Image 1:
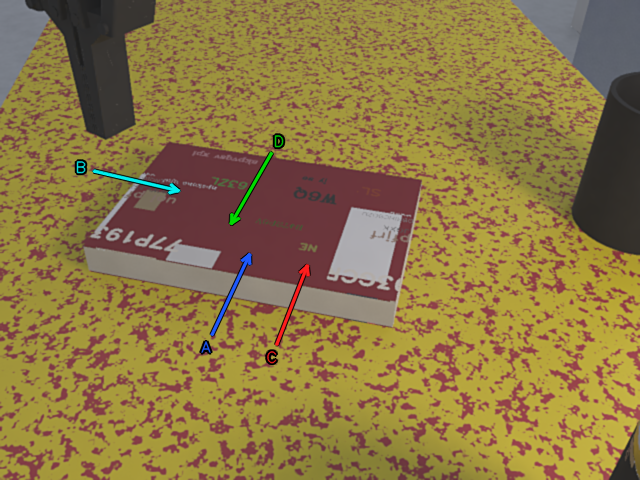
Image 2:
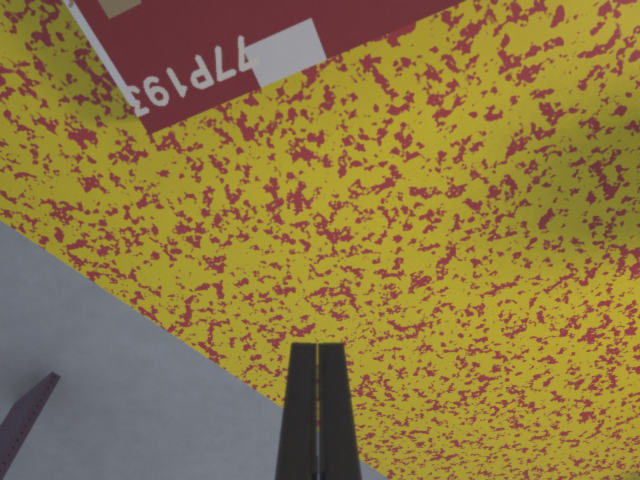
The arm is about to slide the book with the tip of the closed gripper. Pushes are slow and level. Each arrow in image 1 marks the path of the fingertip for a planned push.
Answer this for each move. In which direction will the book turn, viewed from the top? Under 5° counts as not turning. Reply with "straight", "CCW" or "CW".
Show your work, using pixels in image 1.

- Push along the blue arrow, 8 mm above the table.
Center of mass: [265, 222]
Path: [212, 334] to [249, 254]
Looking along the push, its line passes 2 mm left of the center of mass.
That leaves almost no lever to turn it.
Answer: straight
